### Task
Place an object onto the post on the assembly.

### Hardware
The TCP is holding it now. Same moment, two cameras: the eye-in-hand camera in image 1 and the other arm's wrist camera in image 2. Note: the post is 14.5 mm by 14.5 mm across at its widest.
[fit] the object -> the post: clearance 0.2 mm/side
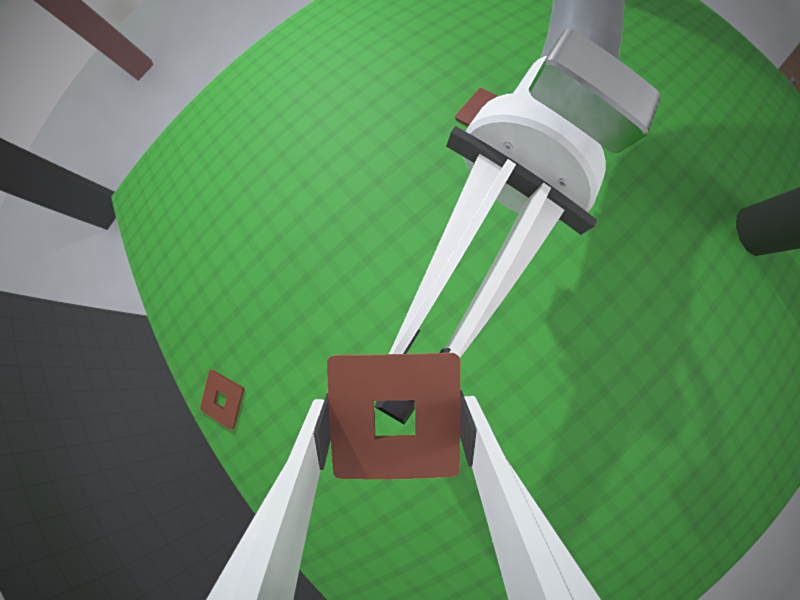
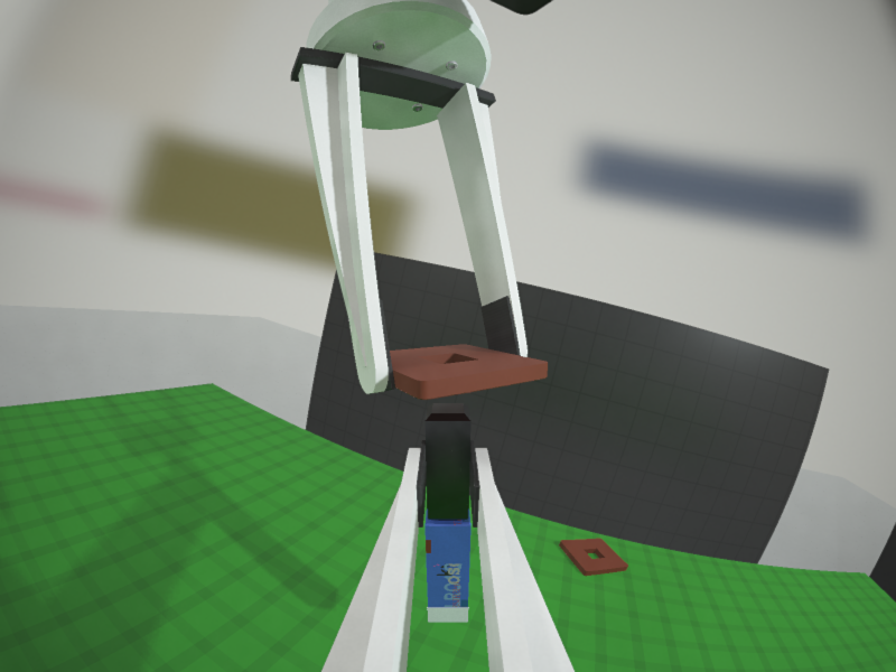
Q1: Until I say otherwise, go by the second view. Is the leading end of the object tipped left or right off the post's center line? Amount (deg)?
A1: 0°

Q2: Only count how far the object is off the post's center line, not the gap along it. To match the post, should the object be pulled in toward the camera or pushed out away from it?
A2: Pulled in

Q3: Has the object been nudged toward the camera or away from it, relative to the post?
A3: Away from it

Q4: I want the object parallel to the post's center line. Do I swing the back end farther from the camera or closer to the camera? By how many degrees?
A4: 0°

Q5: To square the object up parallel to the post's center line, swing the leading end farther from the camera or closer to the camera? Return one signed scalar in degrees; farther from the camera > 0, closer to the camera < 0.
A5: 0

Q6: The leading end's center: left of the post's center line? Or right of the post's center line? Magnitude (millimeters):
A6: 0.0 mm

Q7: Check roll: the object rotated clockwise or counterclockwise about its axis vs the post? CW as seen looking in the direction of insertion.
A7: Counterclockwise

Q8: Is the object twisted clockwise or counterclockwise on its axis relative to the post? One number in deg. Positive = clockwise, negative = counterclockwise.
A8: -33

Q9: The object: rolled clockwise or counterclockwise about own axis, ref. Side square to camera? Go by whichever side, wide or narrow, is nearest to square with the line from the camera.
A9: Counterclockwise

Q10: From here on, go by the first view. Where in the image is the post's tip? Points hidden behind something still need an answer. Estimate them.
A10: [398, 403]

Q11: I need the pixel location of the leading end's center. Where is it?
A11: [394, 416]

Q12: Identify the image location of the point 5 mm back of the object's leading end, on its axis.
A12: [394, 420]

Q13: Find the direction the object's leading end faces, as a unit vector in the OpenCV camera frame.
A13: [-0.01, 0.06, 1.00]

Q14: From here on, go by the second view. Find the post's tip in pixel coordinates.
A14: [448, 408]

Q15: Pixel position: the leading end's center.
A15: [448, 373]

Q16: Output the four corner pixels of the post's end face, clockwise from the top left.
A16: [432, 403], [463, 403], [464, 413], [431, 413]

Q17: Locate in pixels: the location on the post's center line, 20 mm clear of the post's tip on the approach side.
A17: [448, 348]

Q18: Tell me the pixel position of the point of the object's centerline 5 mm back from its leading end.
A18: [448, 358]

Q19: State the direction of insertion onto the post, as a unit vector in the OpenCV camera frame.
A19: [0.00, 0.99, 0.13]

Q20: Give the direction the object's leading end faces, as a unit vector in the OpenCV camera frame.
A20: [-0.01, 0.99, 0.12]

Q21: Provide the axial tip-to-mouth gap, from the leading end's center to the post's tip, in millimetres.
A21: 11.2 mm

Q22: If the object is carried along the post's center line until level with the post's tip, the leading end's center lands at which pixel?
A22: [448, 405]

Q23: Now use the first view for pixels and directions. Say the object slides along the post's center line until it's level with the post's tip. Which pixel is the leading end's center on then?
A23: [394, 409]
